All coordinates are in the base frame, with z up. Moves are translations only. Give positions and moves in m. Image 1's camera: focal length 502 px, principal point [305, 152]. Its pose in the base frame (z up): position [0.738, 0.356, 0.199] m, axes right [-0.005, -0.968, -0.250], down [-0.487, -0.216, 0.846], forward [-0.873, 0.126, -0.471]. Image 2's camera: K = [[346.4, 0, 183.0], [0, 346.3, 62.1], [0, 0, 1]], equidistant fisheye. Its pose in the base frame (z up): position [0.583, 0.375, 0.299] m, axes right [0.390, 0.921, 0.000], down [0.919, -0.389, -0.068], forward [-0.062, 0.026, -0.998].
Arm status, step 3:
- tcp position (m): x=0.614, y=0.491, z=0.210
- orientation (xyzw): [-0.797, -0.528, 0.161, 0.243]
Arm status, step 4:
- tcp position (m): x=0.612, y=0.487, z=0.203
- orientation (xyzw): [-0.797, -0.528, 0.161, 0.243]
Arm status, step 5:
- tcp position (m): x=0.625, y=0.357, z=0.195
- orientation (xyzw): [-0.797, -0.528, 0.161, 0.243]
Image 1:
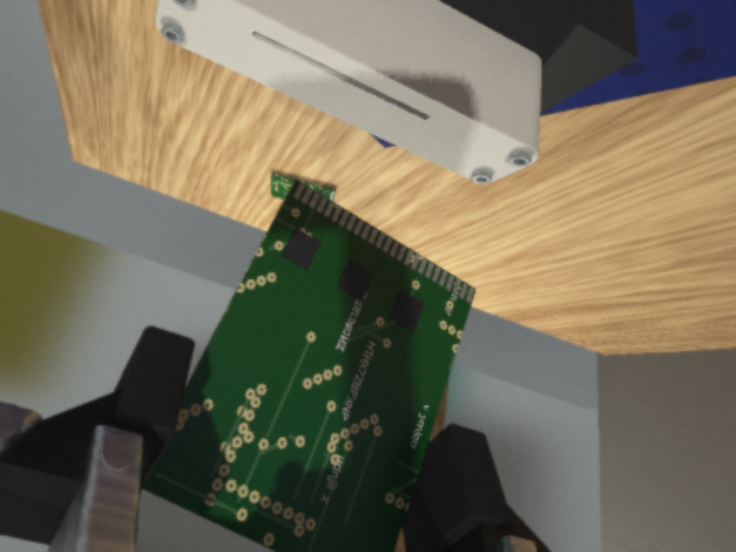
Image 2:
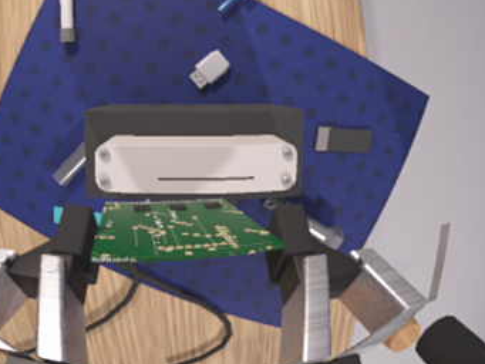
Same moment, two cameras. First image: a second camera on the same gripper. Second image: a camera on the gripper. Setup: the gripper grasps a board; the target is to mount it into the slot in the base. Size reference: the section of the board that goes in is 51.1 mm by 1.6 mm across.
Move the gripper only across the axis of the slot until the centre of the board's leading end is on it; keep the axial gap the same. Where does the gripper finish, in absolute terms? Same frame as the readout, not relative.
x=0.632, y=0.376, z=0.195
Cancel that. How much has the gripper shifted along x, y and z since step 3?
x=0.011, y=-0.134, z=-0.015
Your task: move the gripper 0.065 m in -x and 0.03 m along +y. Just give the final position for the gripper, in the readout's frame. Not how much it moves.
x=0.560, y=0.387, z=0.195
